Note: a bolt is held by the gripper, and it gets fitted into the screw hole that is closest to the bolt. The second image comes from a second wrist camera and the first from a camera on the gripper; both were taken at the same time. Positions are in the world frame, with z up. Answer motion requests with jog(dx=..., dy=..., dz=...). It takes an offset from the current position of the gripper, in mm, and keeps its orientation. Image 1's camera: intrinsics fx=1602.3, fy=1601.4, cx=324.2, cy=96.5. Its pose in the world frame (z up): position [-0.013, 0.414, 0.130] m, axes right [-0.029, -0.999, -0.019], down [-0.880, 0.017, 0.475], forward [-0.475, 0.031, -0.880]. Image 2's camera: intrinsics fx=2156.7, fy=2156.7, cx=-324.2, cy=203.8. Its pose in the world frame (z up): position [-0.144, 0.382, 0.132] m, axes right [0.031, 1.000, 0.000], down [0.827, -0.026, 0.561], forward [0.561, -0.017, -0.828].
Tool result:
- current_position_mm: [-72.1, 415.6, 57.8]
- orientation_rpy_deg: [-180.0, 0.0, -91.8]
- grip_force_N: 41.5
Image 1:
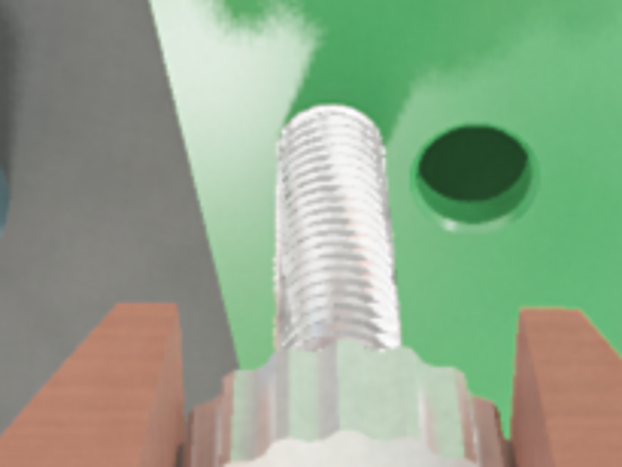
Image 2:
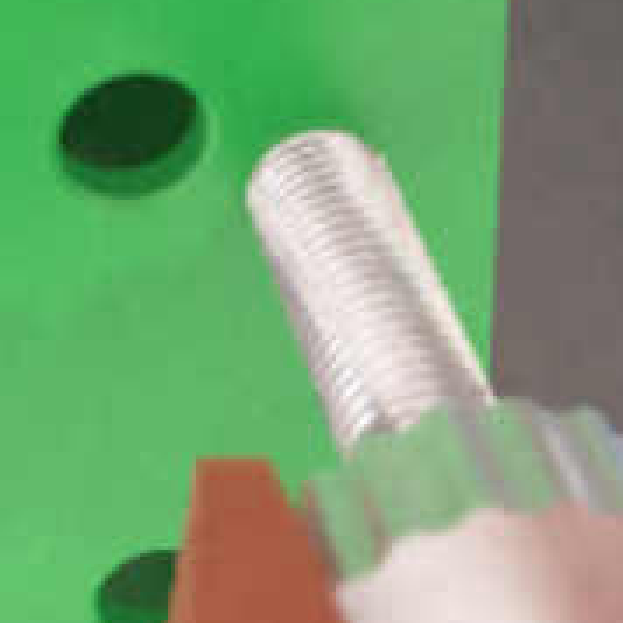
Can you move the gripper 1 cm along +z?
jog(dx=0.0, dy=0.0, dz=10.0)
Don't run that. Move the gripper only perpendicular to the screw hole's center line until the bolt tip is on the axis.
jog(dx=-3.1, dy=-10.7, dz=0.0)
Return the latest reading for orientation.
[-180.0, 0.0, -91.8]
